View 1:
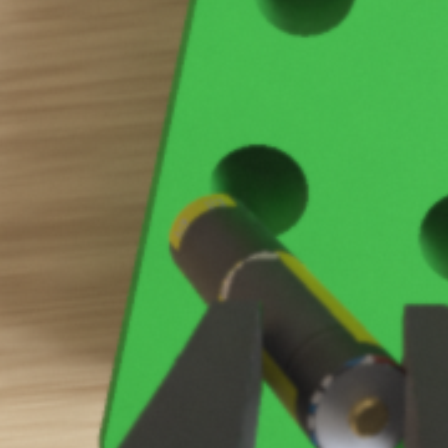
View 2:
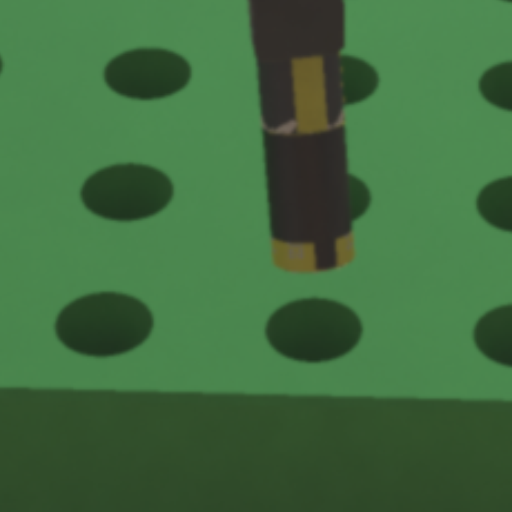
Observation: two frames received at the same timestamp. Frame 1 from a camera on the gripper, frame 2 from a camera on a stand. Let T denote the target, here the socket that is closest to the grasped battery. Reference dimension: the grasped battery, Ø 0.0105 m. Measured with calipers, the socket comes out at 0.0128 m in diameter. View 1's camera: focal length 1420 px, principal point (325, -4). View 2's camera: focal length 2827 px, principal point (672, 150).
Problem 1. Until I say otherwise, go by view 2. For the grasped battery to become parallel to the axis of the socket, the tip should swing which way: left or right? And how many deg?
left, 4°
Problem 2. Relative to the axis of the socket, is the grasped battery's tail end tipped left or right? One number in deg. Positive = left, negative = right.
4
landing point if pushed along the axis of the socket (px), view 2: (314, 352)
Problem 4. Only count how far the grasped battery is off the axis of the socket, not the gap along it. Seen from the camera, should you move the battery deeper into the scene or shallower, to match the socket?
Deeper
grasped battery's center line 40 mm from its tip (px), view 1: (347, 393)
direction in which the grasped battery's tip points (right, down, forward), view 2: [0.04, 0.96, 0.28]
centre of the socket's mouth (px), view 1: (258, 192)
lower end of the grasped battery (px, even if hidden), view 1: (211, 236)
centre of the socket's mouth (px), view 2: (313, 329)
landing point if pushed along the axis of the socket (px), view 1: (222, 187)
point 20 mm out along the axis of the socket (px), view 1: (247, 255)
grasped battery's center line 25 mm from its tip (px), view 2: (299, 71)
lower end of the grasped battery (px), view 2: (314, 261)
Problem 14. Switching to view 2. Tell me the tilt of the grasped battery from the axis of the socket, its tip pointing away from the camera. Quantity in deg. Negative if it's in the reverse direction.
-23
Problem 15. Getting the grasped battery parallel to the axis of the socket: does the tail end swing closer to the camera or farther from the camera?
closer
